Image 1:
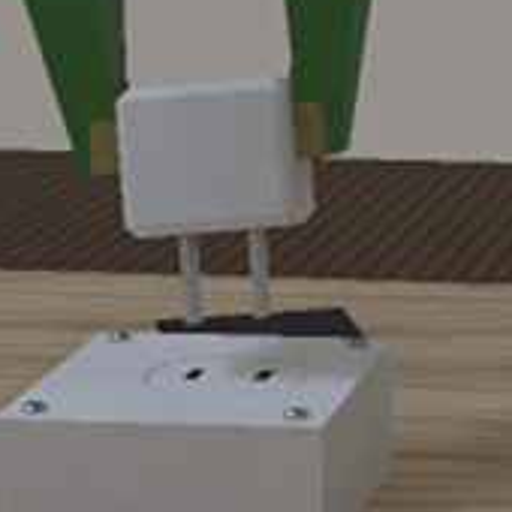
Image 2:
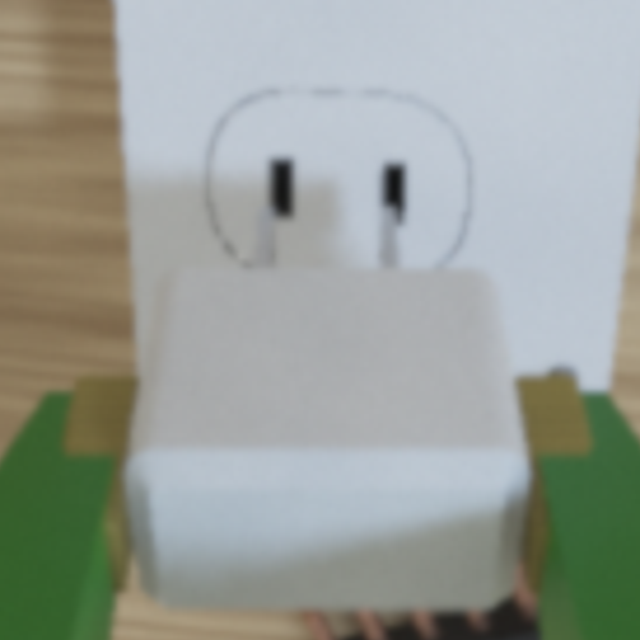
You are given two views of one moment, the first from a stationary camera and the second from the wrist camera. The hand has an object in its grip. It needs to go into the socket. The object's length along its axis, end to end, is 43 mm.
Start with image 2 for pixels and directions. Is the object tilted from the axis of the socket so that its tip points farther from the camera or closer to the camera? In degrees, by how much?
Closer, 8.3 degrees
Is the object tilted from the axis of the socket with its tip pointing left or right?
Left
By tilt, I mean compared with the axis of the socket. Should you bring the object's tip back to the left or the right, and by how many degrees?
The right, 8.0°
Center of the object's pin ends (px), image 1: [228, 320]
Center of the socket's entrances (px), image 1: [229, 374]
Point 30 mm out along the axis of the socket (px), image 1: [227, 212]
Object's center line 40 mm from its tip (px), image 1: [212, 100]
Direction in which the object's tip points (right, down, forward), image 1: [0.09, 1.00, -0.05]
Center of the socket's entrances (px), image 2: [337, 191]
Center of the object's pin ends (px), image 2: [327, 229]
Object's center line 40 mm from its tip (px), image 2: [327, 521]
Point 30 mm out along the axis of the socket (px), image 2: [304, 325]
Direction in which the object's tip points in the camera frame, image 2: [0.00, -0.58, 0.81]
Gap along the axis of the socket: 10.1 mm
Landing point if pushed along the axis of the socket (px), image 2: [336, 190]
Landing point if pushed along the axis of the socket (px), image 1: [229, 374]
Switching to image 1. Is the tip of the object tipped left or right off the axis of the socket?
Right
